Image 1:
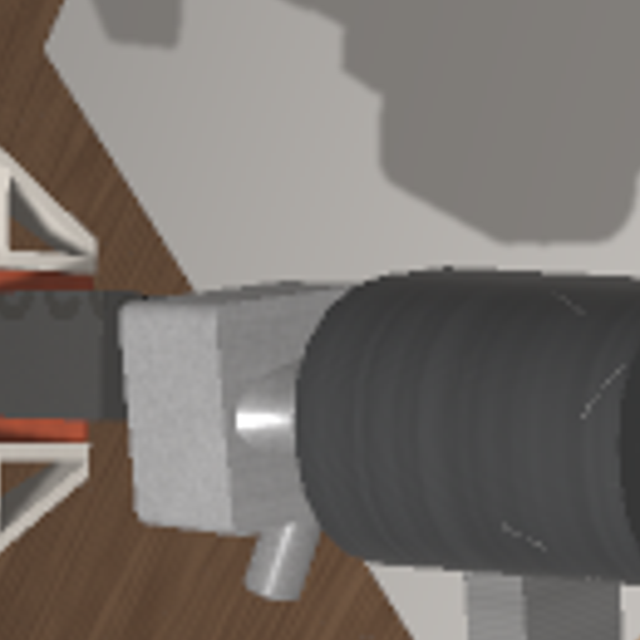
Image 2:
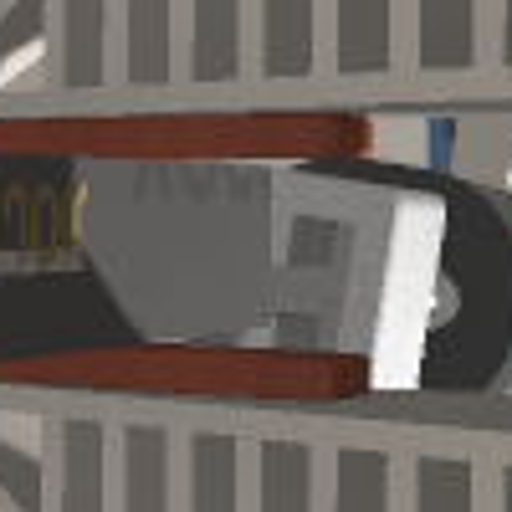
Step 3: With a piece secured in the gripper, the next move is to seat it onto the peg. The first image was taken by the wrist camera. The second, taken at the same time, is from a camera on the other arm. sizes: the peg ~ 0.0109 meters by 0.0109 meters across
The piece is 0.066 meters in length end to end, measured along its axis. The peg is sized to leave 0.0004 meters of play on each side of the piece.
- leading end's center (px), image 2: x=267, y=290
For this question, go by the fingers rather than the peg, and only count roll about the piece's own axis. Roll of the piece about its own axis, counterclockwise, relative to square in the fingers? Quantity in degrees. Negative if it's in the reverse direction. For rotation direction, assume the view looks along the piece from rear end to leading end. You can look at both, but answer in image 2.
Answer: 9
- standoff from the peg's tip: 10 mm
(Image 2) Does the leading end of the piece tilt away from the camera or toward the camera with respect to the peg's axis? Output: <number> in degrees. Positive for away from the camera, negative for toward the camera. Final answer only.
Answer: 0
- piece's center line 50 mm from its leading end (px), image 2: x=453, y=286
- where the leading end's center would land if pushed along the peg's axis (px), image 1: x=139, y=396
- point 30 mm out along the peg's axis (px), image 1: x=404, y=359
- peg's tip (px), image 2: x=196, y=245
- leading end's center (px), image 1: x=215, y=398
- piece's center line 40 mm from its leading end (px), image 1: x=589, y=424
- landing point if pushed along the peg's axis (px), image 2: x=216, y=294
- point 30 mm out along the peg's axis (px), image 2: x=337, y=240
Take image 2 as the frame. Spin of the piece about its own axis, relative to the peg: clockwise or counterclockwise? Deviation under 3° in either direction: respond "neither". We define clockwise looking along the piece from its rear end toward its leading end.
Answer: counterclockwise
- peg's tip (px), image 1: x=155, y=357
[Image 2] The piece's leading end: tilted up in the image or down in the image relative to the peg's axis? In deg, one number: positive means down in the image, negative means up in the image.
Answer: -1
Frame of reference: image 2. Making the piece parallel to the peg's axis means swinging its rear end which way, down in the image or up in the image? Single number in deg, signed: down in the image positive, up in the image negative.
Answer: -1
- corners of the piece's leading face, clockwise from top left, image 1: x=115, y=302, x=290, y=279, x=306, y=485, x=135, y=526
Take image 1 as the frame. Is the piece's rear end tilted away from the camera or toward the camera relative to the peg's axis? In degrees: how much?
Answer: 0°
